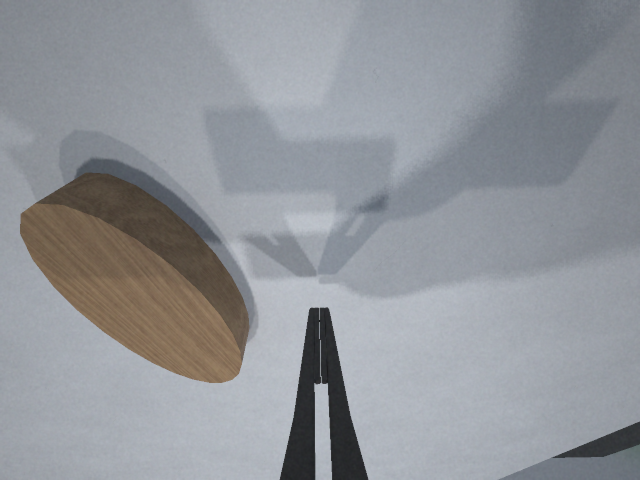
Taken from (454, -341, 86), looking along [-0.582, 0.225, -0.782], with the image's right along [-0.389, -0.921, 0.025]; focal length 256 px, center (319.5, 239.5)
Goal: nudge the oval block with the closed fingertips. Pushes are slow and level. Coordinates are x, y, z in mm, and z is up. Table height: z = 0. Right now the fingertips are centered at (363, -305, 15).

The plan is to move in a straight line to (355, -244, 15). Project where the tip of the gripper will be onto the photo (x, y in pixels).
(219, 347)

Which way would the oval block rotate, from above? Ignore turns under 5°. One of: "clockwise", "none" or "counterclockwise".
clockwise
